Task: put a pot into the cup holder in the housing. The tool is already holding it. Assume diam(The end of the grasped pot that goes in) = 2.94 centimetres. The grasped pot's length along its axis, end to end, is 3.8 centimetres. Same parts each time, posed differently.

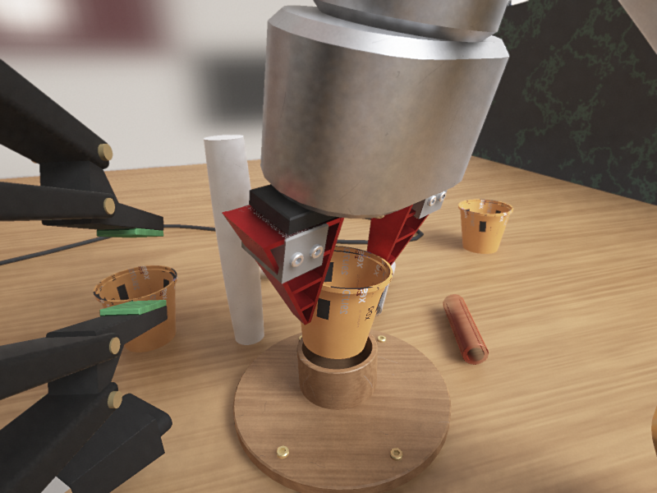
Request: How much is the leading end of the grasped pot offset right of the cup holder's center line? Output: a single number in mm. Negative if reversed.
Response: -1
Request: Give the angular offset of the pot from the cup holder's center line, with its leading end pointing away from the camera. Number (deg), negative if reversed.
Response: -1
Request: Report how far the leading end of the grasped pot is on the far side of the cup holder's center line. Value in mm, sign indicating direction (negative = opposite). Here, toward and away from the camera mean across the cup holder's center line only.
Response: 2
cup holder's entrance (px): [337, 345]
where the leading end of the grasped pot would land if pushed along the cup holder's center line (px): [334, 342]

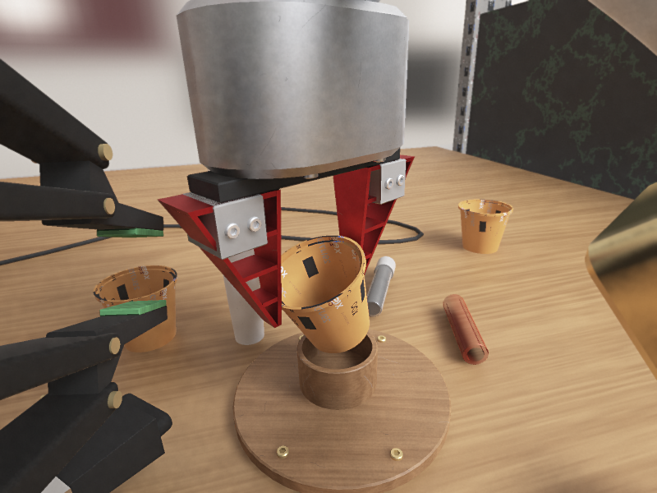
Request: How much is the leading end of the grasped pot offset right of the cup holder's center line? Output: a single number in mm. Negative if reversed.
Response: 1
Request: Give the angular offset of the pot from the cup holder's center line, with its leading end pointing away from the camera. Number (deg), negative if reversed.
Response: 15
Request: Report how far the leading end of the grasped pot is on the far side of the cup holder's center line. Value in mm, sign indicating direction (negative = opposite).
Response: 6
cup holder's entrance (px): [337, 345]
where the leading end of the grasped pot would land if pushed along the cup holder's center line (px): [339, 337]

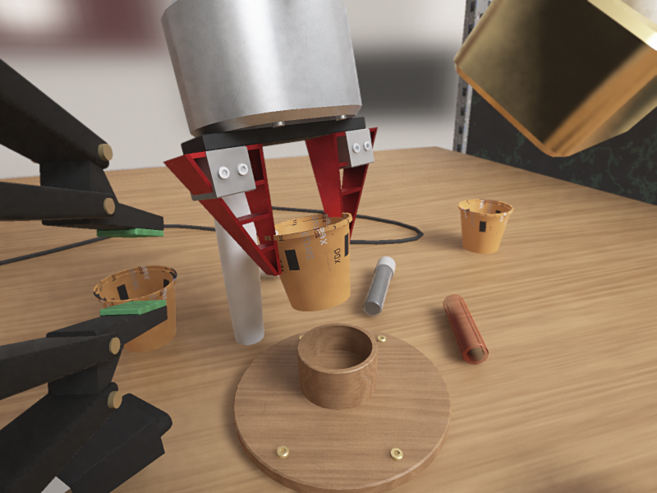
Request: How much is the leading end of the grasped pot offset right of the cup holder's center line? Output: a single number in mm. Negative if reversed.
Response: -7
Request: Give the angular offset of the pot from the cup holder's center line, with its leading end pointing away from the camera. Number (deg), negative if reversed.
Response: -10
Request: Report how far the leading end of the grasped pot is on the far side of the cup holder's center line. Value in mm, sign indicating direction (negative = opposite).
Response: 17
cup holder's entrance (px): [337, 345]
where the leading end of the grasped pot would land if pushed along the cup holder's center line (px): [321, 325]

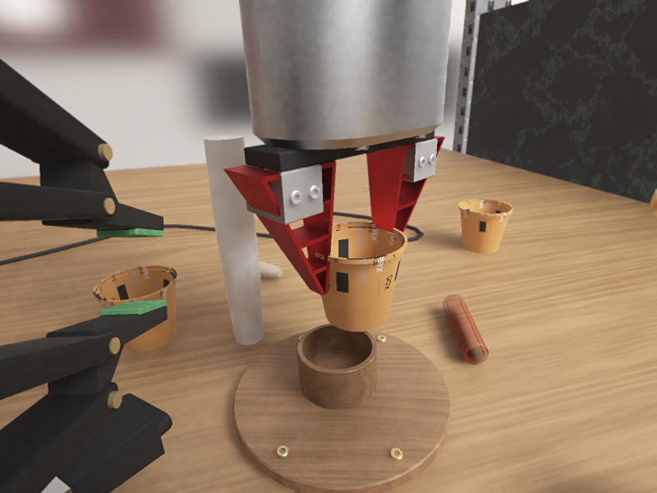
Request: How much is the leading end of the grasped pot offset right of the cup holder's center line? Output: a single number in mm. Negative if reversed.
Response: 9
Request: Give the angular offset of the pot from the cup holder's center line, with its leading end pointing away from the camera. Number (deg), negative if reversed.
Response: 0
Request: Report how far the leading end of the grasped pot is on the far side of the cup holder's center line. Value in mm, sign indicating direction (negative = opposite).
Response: 9
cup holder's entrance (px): [337, 345]
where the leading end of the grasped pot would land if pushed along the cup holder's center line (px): [356, 333]

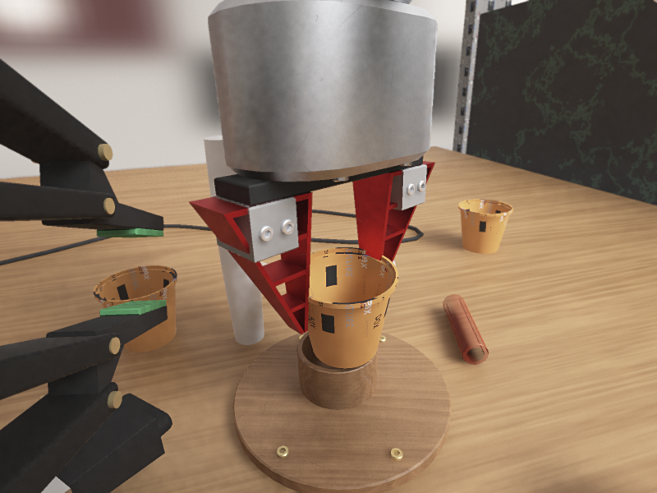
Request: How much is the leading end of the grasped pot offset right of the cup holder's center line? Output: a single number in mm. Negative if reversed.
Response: 4
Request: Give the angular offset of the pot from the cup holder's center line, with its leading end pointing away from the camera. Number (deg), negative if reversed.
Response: 5
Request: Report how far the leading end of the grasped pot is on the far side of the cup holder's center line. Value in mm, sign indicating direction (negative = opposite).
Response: -4
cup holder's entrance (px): [337, 345]
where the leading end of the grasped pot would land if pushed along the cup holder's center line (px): [345, 350]

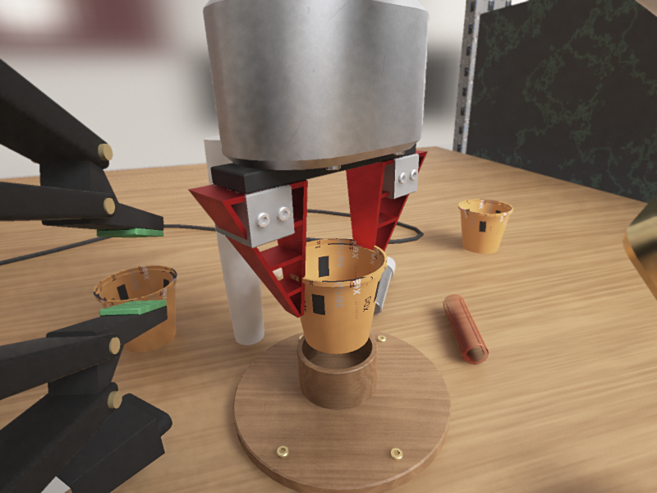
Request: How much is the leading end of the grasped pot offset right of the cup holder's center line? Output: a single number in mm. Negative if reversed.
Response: 0
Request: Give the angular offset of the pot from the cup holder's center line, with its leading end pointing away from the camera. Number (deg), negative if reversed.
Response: 0
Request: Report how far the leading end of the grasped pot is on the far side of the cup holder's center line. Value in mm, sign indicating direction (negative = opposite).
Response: 0
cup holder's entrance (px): [337, 345]
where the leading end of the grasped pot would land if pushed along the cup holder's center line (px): [337, 345]

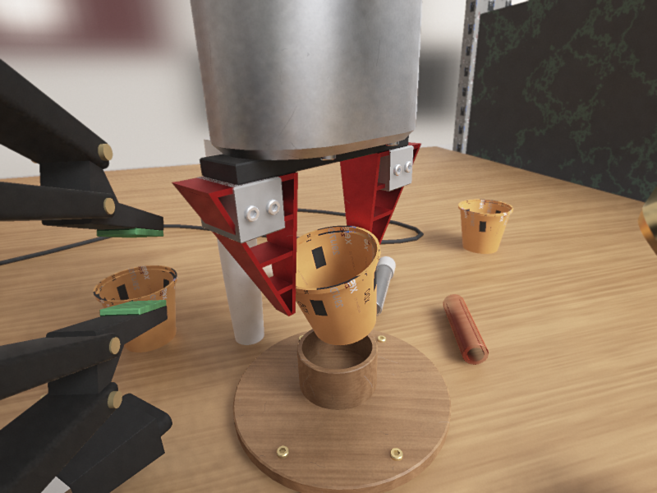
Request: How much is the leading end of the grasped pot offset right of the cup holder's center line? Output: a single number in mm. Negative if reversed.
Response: 4
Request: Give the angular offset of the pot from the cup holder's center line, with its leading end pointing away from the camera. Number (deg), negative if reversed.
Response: 11
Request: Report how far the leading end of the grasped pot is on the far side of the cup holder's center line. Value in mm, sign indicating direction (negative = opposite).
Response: 4
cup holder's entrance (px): [337, 345]
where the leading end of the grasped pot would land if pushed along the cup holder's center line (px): [345, 340]

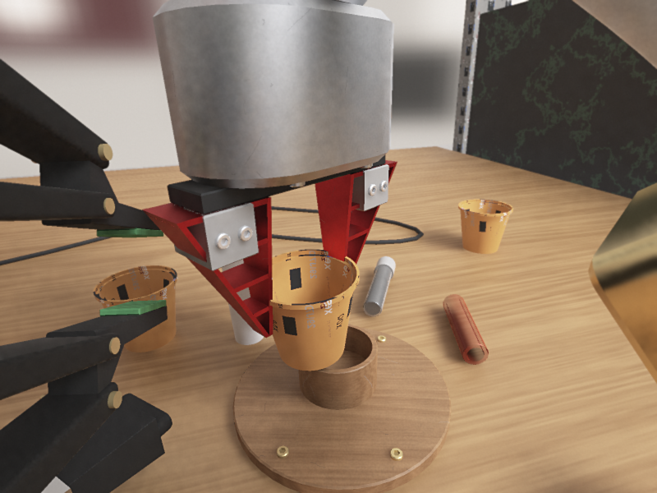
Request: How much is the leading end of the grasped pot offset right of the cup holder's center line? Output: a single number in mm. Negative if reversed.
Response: -12
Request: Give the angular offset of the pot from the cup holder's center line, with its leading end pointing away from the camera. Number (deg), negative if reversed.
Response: 4
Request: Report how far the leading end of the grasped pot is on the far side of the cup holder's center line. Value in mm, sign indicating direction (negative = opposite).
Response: -5
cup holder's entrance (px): [337, 345]
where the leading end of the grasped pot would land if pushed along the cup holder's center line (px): [312, 353]
